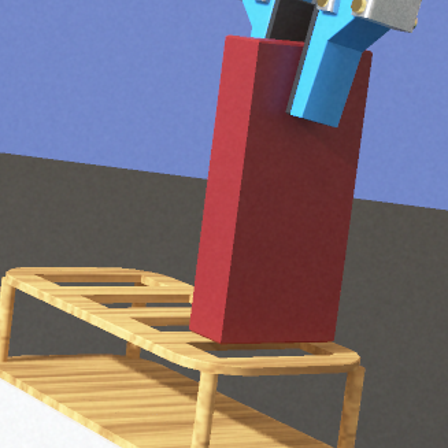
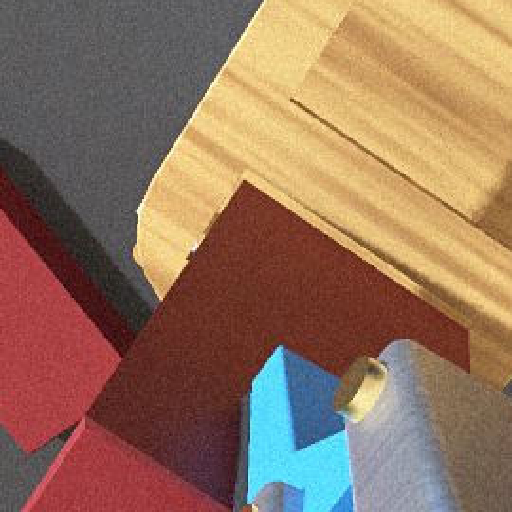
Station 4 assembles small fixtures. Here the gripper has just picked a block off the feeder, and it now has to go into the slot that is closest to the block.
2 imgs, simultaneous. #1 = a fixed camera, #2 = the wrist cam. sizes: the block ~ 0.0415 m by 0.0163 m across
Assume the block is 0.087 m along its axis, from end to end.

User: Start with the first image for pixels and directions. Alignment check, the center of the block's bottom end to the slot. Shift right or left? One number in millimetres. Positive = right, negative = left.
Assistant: 0.3

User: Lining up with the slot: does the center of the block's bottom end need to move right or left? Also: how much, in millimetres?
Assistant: right, 0.3 mm

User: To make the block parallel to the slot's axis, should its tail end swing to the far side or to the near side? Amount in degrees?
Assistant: 0 degrees
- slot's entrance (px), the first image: (261,348)
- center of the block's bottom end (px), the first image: (261,336)
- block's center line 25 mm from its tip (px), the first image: (272,253)
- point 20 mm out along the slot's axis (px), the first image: (270,282)
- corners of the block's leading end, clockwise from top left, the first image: (191,331), (300,330), (330,342), (220,344)
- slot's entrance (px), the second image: (328,290)
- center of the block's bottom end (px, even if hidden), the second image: (327,295)
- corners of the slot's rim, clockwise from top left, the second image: (245,167), (475,323), (407,407), (185,258)
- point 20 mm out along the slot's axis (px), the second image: (314,336)
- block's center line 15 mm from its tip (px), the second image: (317,329)
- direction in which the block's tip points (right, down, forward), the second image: [0.17, -0.37, 0.91]
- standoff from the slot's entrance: 3.4 mm
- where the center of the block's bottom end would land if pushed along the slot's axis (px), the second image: (330,288)
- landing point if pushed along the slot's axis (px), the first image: (260,348)
